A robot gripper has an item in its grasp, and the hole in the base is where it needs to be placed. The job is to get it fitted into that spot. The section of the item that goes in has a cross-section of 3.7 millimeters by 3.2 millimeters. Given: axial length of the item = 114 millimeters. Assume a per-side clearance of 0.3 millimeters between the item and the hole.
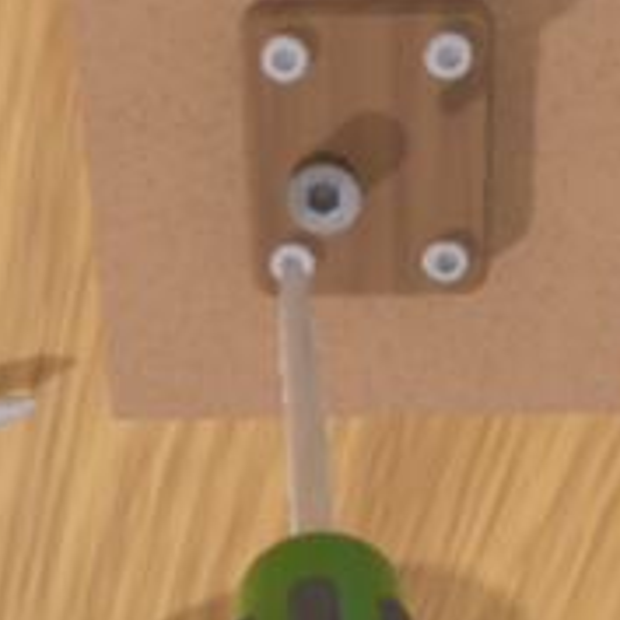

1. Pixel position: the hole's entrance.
(323, 200)
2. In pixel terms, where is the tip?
(293, 278)
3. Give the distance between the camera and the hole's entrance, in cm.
18.2 cm
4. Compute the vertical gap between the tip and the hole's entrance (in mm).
11.3 mm
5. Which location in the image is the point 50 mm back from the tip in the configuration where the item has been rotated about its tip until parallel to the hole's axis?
(277, 511)
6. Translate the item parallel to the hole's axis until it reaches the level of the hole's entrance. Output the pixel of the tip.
(296, 241)
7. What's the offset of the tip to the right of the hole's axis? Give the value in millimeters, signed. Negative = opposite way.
-3.0
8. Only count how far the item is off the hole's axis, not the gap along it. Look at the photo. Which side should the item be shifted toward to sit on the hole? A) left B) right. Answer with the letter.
B
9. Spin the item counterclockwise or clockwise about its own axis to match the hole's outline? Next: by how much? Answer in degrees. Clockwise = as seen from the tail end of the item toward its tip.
Can't tell exactly from this view: somewhere between 15° clockwise and 14° counterclockwise. I'd look again from closer, or from another side.
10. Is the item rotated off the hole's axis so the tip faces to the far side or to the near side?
far side
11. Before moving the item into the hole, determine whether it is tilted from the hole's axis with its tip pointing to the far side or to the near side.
far side
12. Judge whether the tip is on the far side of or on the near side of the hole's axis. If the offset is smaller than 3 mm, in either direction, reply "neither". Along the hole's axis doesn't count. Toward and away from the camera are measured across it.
far side
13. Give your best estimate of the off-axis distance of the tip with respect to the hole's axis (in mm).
6.2 mm
